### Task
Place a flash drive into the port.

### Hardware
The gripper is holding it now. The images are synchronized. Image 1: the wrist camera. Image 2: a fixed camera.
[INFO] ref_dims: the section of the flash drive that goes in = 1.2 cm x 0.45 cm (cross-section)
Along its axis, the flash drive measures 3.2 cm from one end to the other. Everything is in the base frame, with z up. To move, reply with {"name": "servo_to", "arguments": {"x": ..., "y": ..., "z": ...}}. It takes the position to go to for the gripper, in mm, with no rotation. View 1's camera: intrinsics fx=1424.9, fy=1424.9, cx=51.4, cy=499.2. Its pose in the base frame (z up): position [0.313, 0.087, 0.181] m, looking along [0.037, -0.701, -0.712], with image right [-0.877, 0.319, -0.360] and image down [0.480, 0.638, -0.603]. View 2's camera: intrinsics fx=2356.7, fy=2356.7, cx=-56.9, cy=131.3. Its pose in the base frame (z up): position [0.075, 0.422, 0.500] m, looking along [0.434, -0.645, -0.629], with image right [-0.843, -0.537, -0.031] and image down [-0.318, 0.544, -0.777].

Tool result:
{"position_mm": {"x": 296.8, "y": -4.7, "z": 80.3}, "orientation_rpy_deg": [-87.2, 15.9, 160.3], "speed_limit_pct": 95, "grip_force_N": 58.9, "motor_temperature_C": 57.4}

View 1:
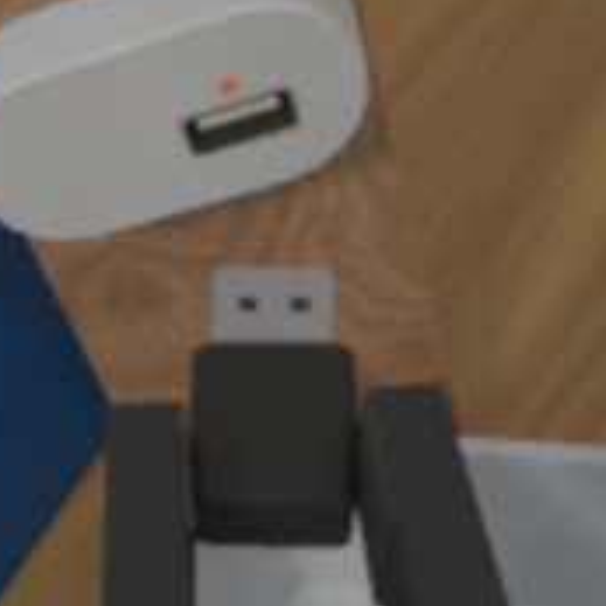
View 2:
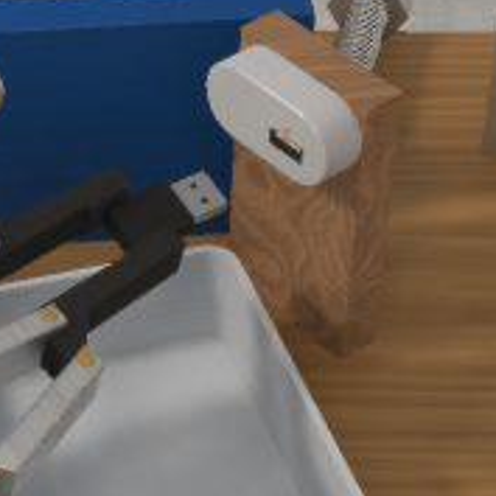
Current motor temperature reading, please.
57.4 C
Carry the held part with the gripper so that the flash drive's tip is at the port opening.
{"name": "servo_to", "arguments": {"x": 288.2, "y": -31.1, "z": 81.0}}
